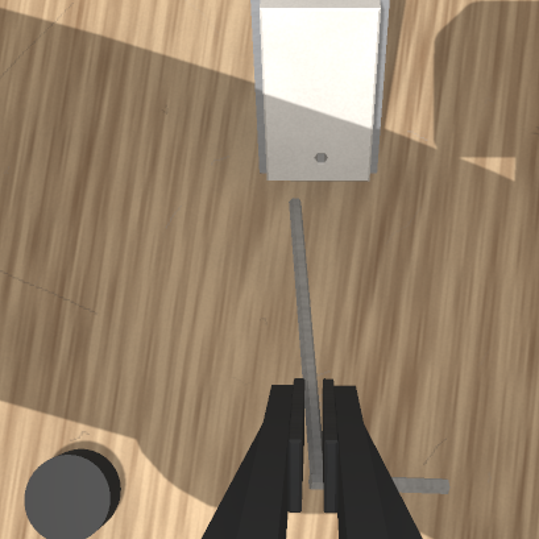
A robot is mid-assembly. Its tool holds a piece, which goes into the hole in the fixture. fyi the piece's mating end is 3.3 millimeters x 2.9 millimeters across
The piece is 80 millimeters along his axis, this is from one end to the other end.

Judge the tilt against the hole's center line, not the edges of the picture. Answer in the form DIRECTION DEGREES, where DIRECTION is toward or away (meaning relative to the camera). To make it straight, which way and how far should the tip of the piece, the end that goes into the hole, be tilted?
away 7.0

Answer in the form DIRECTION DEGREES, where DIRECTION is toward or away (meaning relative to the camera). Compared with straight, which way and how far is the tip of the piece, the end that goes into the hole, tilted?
toward 7.0

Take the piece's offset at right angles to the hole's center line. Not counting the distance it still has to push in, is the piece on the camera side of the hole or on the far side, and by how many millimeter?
On the far side, 6.1 mm.

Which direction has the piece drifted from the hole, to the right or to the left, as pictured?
It has drifted to the left.

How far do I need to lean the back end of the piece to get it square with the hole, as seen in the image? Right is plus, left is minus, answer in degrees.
-4.8°

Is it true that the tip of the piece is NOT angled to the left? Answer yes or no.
no
